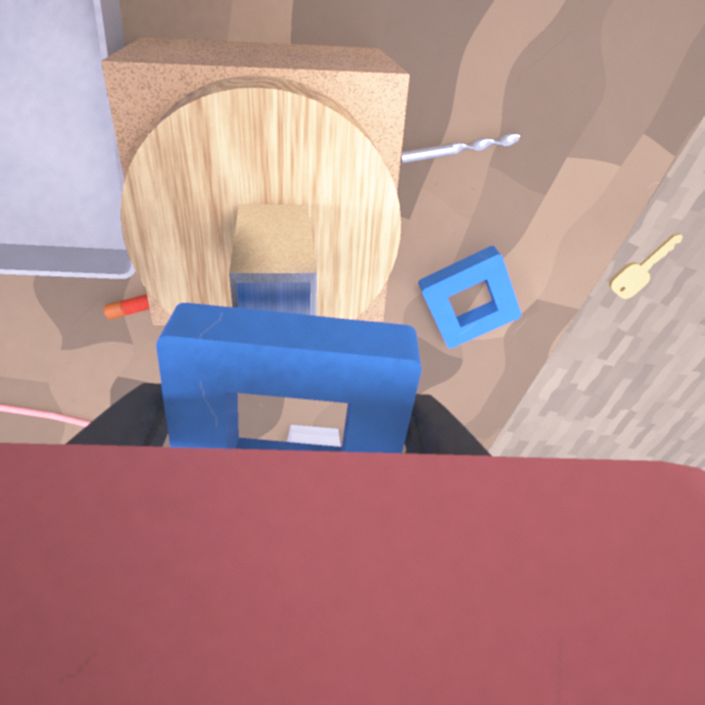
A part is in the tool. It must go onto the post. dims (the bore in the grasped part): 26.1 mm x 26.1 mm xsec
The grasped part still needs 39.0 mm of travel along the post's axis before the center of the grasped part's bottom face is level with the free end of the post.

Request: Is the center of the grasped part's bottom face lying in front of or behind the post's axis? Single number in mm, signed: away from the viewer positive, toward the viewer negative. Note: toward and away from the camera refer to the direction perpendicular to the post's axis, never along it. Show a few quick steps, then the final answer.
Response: Leading end at [292, 403], post at [275, 313]
Gap along the axis ≈ 39.0 mm
Pushed straight on, it lands at [288, 316]
Its miss has a component of 2.6 px away from the viewer
Scale that way ≈ 2.85 px/mm
Offset = 2.6 / 2.85 = 0.9 mm
=> 0.9

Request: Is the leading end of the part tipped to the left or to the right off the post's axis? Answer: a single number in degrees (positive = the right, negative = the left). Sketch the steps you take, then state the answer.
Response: Leading end at [292, 403]
10 mm back along its center line: [287, 433]
If it were straight, that would be at [293, 433]
The difference has a component of 6.1 px to the left
At about 4.48 px/mm, that's 6.1 / 4.48 = 1.4 mm
Its tail end leans asin(1.4 / 10) = 8° that way, so its leading end points to the right
=> 8

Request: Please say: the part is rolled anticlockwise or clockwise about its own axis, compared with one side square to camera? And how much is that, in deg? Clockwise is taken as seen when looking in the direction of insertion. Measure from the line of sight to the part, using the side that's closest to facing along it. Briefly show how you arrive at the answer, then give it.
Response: Across its leading end, its midline runs from [183, 393] to [399, 413]
Square to the camera, that would run from [183, 387] to [397, 419]
So it's rolled about 5° anticlockwise
=> Anticlockwise, 5°

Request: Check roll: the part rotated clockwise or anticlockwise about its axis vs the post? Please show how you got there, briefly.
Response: Across its leading end, its midline runs from [183, 393] to [399, 413]
Matched to the post, that would run from [184, 397] to [399, 409]
So it's rolled about 3° clockwise
=> Clockwise

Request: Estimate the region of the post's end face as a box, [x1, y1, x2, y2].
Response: [236, 282, 310, 343]

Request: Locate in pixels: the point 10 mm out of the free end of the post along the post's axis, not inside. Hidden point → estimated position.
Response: [275, 332]

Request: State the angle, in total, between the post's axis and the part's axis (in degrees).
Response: 8°
